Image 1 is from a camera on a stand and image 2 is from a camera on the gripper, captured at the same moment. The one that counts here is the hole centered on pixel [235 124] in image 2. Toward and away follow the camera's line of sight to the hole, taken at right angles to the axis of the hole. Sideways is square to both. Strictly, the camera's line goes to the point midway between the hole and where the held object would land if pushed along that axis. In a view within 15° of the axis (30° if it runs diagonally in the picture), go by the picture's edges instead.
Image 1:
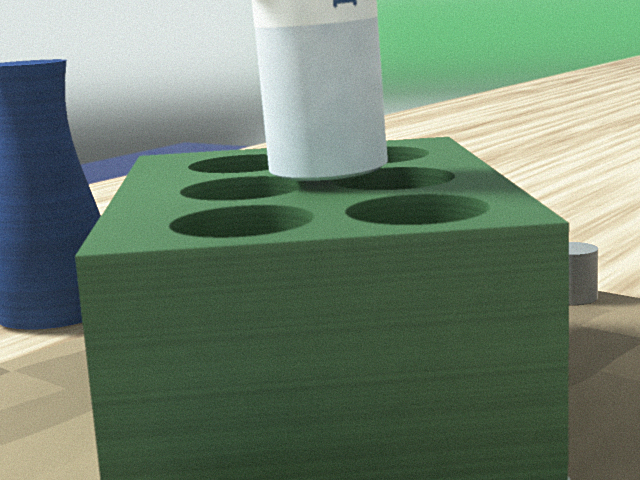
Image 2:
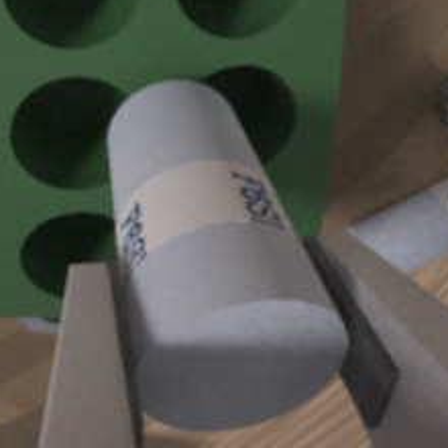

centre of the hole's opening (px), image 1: (392, 177)
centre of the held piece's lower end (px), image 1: (328, 169)
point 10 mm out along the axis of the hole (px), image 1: (391, 136)
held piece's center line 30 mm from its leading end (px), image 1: (318, 42)
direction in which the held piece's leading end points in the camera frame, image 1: [0.09, 0.96, 0.25]
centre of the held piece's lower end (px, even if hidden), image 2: (172, 135)
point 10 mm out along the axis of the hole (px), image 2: (247, 144)
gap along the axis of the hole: 3.1 mm
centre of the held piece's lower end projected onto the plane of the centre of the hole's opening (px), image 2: (169, 129)
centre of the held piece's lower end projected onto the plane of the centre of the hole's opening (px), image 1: (329, 181)
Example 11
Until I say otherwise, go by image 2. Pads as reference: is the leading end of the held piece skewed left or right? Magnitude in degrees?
right, 2°
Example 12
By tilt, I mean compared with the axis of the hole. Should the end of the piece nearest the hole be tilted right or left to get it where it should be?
left
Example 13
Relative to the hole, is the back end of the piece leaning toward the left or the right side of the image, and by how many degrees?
Toward the left side, 2 degrees
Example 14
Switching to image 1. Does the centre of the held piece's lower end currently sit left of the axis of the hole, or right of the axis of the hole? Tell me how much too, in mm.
left, 15.3 mm
